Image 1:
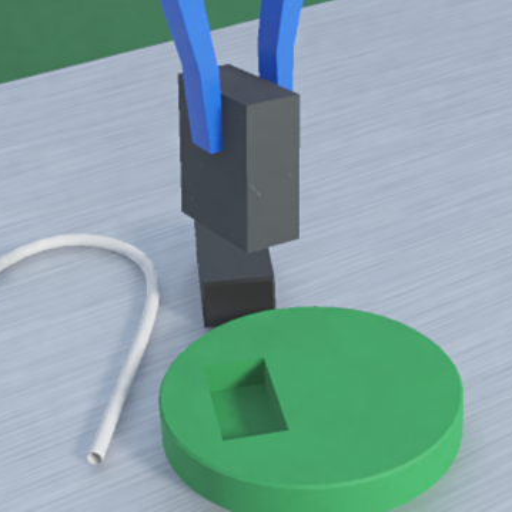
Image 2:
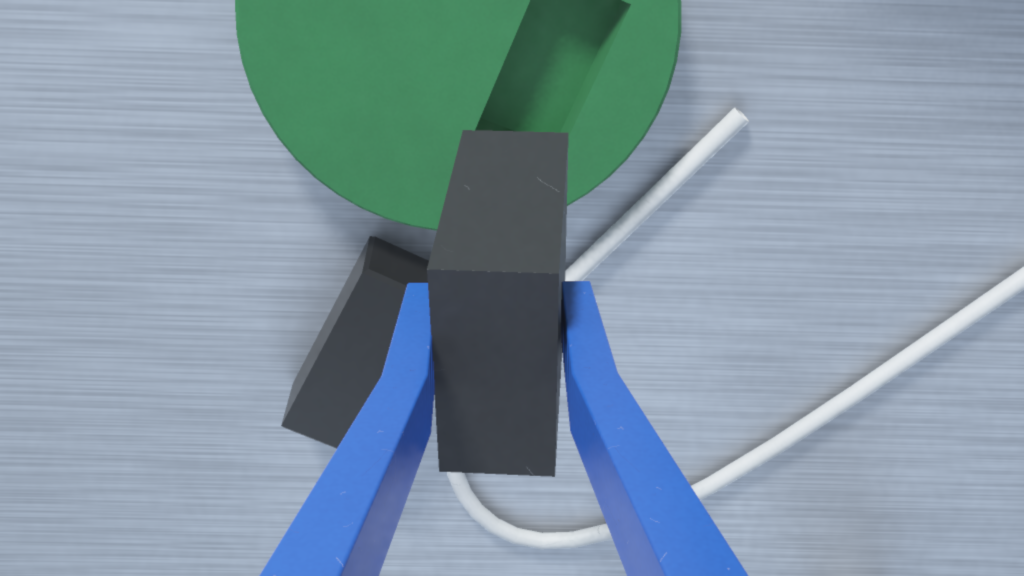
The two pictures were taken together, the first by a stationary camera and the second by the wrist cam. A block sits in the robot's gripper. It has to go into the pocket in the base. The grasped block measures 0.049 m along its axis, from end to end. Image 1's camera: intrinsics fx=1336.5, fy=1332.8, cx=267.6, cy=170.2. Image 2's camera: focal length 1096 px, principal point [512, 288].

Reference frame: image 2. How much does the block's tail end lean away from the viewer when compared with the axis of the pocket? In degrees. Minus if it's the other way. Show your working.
If it were straight, the block would be seen about 27° from end-on
It's seen about 30° from end-on
Its tail end leans 30 - 27 = 3° away from the viewer, so its leading end points toward the viewer
=> +3
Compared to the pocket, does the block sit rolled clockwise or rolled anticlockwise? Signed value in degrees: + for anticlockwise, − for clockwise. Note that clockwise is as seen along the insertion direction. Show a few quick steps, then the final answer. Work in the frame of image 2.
Across its leading end, its midline runs from [466, 224] to [566, 227]
Matched to the pocket, that would run from [469, 207] to [562, 244]
So it's rolled about 23° anticlockwise
=> +23
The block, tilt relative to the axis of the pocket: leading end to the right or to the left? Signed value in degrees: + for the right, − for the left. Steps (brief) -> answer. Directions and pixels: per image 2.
Leading end at [516, 226]
30 mm back along its center line: [504, 312]
If it were straight, that would be at [519, 303]
The difference has a component of 16.2 px to the left
At about 5.78 px/mm, that's 16.2 / 5.78 = 2.8 mm
Its tail end leans asin(2.8 / 30) = 5° that way, so its leading end points to the right
=> +5
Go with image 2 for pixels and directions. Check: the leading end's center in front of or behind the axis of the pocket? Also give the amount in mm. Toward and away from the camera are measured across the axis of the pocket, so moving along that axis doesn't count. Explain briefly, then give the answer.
Image 2: leading end at [516, 226], pocket at [550, 69]
Image 1: leading end at [238, 225], pocket at [244, 397]
Let g be the gap along the axis, d the offset away from image 2's camera, and s the offset to the right in image 2
s ≈ -10.3 mm
In image 2 it looks 28.7 mm out along the axis: 0.32 g + 0.95 d + 0.06 s = 28.7
In image 1 it looks 55.9 mm out along the axis: 0.81 g + 0.48 d - 0.35 s = 55.9
Solving: g = 57.8 mm, d = 11.4 mm
=> behind, 11.4 mm
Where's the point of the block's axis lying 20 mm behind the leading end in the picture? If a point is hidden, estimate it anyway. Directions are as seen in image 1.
[238, 168]
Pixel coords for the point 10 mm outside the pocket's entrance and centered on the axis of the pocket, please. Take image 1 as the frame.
[242, 372]
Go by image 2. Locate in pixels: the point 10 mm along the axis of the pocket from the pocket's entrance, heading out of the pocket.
[552, 84]
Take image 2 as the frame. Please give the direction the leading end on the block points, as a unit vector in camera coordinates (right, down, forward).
[0.07, -0.55, 0.83]
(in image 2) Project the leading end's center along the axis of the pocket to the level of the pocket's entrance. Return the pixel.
[511, 118]
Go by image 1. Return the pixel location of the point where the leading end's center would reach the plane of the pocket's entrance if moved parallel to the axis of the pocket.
[247, 370]
